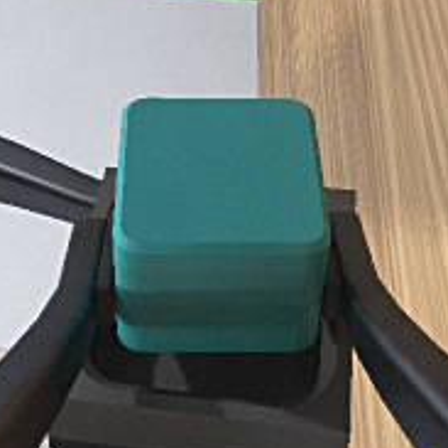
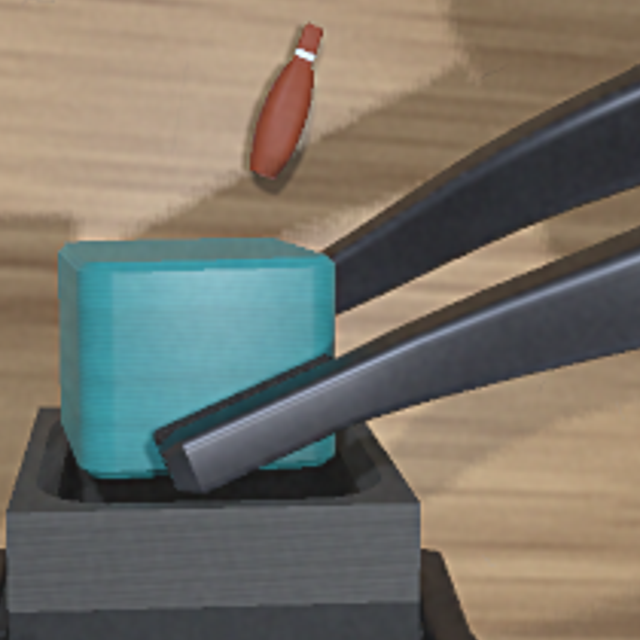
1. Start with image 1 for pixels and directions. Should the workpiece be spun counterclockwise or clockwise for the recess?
Clockwise
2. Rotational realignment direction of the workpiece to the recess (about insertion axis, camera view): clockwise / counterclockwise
clockwise
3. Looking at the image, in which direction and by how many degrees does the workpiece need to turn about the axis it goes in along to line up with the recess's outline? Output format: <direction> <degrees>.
clockwise 8.7
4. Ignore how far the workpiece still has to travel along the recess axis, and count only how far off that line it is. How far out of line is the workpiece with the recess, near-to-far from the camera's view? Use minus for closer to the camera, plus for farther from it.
+1.5 mm
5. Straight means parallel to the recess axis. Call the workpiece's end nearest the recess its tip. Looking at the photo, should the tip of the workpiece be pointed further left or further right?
It should be pointed further right.
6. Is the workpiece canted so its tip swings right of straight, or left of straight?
Left
